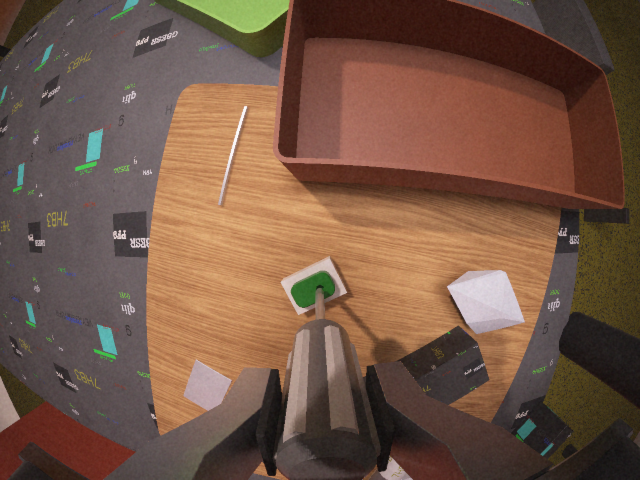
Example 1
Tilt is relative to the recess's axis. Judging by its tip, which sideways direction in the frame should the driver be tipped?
Right

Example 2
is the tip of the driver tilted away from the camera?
no

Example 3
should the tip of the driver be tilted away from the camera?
yes
